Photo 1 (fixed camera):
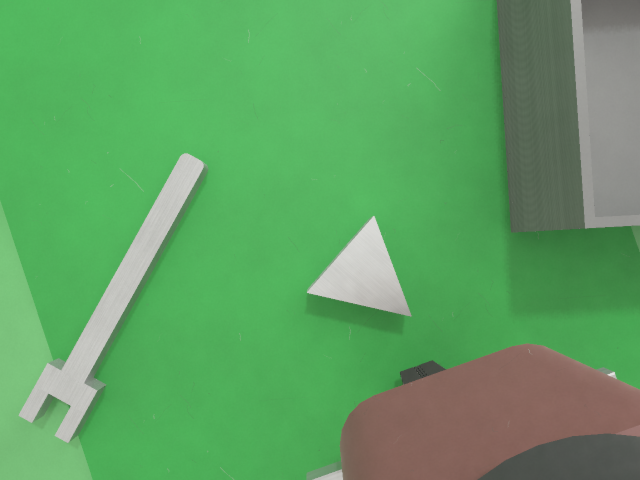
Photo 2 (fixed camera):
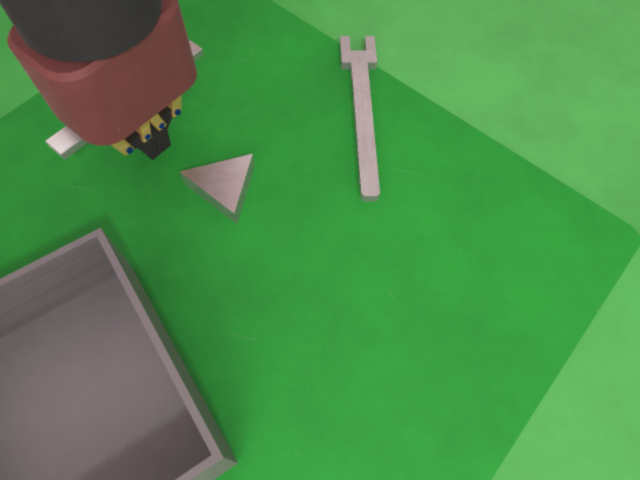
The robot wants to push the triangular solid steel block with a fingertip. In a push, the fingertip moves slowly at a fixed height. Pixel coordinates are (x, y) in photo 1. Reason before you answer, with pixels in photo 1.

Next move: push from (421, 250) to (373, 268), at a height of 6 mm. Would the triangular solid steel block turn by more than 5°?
Center of mass: (362, 273)
The line of the push goes through the center of mass.
That leaves almost no lever to turn it.
Answer: No
